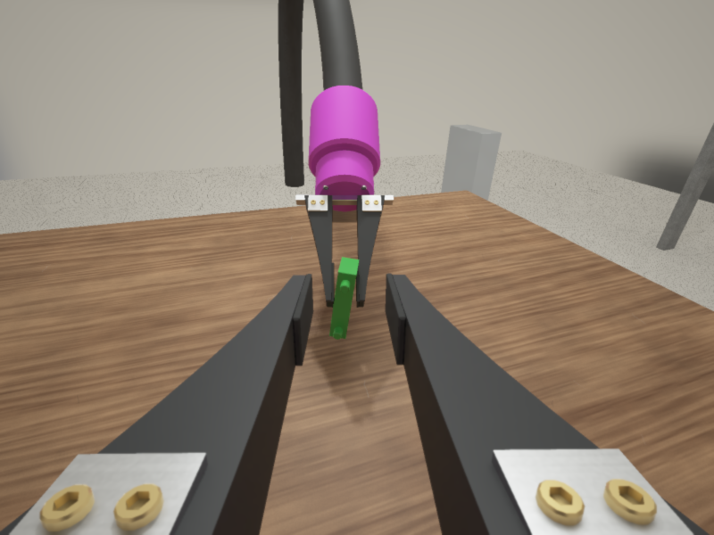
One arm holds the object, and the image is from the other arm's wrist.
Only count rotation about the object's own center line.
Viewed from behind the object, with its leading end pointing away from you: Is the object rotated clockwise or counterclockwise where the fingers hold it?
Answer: counterclockwise
